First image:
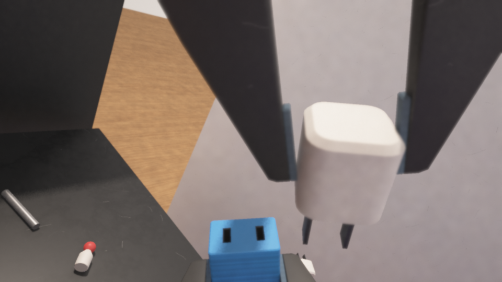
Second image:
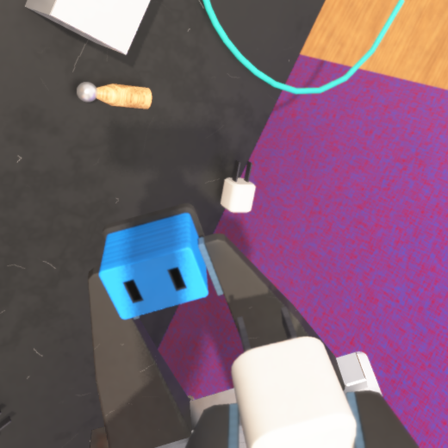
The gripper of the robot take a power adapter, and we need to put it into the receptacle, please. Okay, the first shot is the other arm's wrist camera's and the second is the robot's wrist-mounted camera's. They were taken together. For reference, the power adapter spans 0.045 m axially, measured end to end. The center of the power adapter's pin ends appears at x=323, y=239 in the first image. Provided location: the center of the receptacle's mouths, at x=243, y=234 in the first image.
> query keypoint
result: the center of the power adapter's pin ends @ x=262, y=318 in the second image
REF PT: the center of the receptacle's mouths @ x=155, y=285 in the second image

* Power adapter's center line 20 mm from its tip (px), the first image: x=334, y=193
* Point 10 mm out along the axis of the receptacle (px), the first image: x=242, y=213
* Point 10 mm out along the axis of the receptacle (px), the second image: x=153, y=308
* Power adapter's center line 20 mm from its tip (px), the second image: x=279, y=373
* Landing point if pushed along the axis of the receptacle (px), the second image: x=258, y=298
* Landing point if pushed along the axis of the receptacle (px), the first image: x=321, y=259
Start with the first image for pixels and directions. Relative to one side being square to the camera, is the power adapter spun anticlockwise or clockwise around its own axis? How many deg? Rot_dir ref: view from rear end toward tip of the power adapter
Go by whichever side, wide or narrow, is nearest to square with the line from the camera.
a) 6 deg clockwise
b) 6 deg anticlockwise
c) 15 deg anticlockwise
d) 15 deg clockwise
c
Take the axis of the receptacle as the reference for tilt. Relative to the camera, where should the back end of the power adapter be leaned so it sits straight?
Away from the camera
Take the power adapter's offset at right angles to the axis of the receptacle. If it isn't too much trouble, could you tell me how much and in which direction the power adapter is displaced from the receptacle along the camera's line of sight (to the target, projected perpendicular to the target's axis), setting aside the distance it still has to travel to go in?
11 mm toward the camera
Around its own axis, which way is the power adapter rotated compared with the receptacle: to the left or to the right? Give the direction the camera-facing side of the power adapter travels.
Left
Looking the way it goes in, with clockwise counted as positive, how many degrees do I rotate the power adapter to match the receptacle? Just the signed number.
-9
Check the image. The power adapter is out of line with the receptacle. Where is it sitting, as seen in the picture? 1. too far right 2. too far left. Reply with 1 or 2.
1
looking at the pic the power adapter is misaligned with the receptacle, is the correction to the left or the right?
to the left
